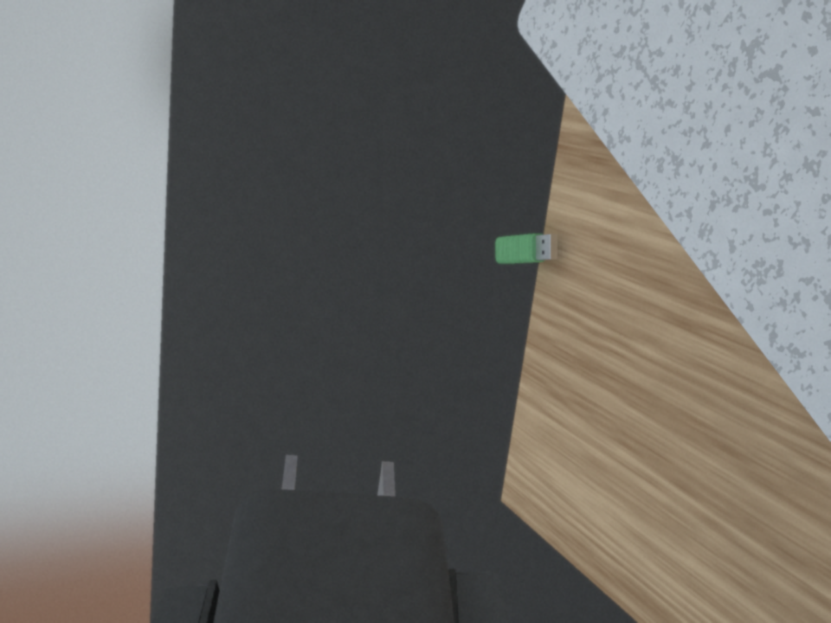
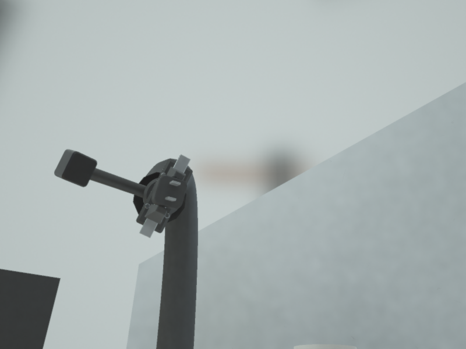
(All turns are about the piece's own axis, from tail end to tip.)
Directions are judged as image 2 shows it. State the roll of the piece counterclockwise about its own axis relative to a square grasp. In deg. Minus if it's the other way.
11.1
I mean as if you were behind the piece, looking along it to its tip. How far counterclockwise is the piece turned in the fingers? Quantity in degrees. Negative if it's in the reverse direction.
-11.1
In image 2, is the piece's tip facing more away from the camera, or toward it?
toward
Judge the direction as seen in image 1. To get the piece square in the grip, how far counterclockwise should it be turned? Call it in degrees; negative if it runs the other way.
11.1
